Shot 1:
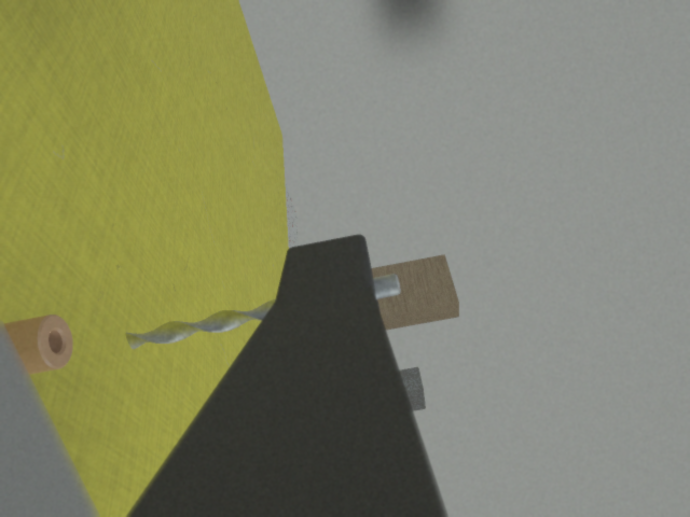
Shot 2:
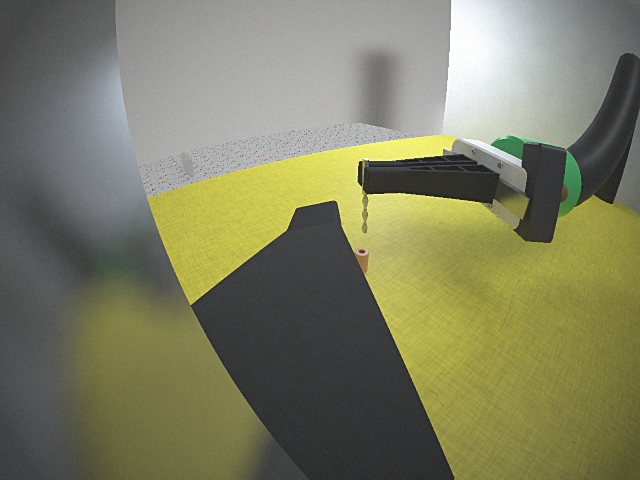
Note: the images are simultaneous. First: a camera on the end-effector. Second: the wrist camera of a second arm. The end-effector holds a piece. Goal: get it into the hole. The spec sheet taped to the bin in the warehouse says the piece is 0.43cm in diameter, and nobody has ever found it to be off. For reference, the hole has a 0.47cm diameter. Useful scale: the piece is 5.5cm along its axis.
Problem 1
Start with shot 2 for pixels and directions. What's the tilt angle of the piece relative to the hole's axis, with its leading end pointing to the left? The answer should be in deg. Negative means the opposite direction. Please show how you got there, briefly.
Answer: Leading end at [364, 232]
50 mm back along its center line: [365, 166]
If it were straight, that would be at [369, 166]
The difference has a component of 3.7 px to the left
At about 1.55 px/mm, that's 3.7 / 1.55 = 2.4 mm
Its tail end leans asin(2.4 / 50) = 3° that way, so its leading end points to the right
So: -3
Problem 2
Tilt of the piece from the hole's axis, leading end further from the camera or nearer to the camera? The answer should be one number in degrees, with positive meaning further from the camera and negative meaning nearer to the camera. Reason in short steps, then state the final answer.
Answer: If it were straight, the piece would be seen about 59° from end-on
It's seen about 58° from end-on
Its tail end leans 59 - 58 = 1° nearer to the camera, so its leading end points further from the camera
So: 1
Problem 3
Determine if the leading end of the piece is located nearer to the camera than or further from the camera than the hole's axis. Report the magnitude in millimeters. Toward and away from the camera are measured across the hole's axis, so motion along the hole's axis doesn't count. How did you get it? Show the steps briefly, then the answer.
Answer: Shot 2: leading end at [364, 232], hole at [361, 251]
Shot 1: leading end at [130, 341], hole at [57, 341]
Let g be the gap along the axis, d the offset away from shot 2's camera, and s the offset to the right in shot 2
s ≈ 0.6 mm
In shot 2 it looks 14.0 mm out along the axis: 0.82 g + 0.57 d = 14.0
In shot 1 it looks 2.7 mm across the axis (down is positive): 0.99 d + 0.11 s = 2.7
Solving: g = 15.2 mm, d = 2.7 mm
So: further, 2.7 mm
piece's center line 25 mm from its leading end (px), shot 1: [251, 315]
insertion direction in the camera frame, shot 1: [-0.98, 0.19, 0.06]
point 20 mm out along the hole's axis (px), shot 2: [363, 228]
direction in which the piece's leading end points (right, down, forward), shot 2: [0.04, 0.83, 0.55]
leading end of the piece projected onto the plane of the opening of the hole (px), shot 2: [362, 249]
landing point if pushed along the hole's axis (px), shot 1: [58, 354]
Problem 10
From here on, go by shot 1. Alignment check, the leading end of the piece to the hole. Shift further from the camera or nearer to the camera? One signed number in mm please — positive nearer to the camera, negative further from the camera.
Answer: -0.3
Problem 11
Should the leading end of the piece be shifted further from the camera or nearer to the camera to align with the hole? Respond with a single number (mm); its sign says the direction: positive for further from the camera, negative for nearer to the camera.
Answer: 0.3
